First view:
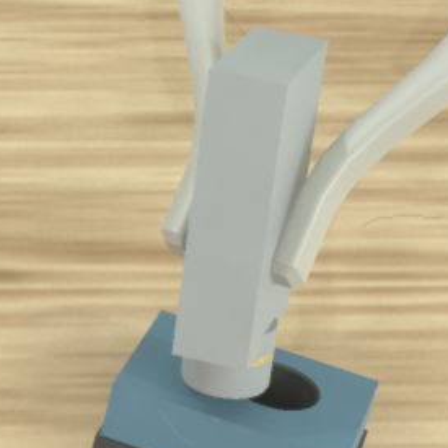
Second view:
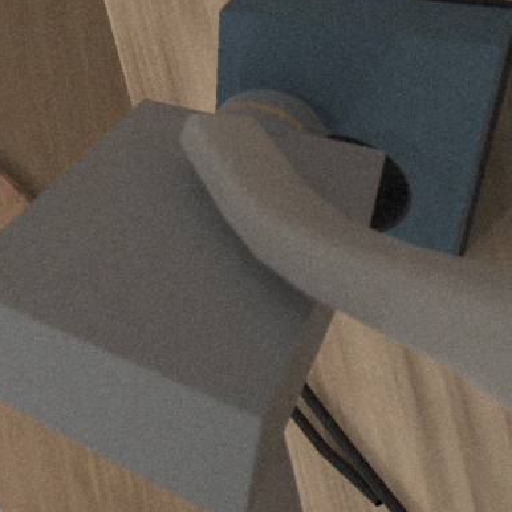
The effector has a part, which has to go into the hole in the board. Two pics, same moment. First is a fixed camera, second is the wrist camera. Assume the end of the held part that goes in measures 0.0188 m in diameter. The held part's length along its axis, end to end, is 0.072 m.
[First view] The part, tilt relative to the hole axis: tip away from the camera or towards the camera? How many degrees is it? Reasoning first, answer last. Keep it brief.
Tip at x=224, y=380
50 mm back along its center line: x=255, y=158
If it were straight, that would be at x=281, y=169
The difference has a component of 5.7 px away from the camera
At about 1.89 px/mm, that's 5.7 / 1.89 = 3.0 mm
Its tail end leans asin(3.0 / 50) = 3° that way, so its tip points towards the camera
So: 3° towards
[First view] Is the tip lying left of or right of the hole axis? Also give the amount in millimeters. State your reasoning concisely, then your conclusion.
Tip at x=224, y=380, hole at x=273, y=384
Gap along the axis ≈ 3.3 mm
Pushed straight in, it lands at x=220, y=393
Its miss has a component of 48.2 px left
Scale that way ≈ 4.69 px/mm
Offset = 48.2 / 4.69 = 10.3 mm
So: 10.3 mm left
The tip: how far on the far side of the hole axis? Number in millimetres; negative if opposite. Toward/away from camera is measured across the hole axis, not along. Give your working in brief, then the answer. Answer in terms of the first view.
The first view: tip at x=224, y=380, hole at x=273, y=384
The second view: tip at x=269, y=136, hole at x=340, y=185
Let g be the gap along the axis, d the offset away from the first view's camera, and s the offset to the right in the first view
s ≈ -10.3 mm
In the first view it looks -1.9 mm out along the axis: 0.88 g + 0.47 d + 0.01 s = -1.9
In the second view it looks -13.1 mm across the axis (right is positive): 0.93 d + 0.36 s = -13.1
Solving: g = 3.4 mm, d = -10.1 mm
So: -10.1
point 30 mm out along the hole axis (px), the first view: x=307, y=263
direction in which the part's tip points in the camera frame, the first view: [-0.09, 0.92, 0.38]
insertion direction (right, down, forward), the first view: [-0.19, 0.87, 0.45]
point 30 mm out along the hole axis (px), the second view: x=280, y=291
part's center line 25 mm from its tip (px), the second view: x=221, y=201
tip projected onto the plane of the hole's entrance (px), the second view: x=275, y=127
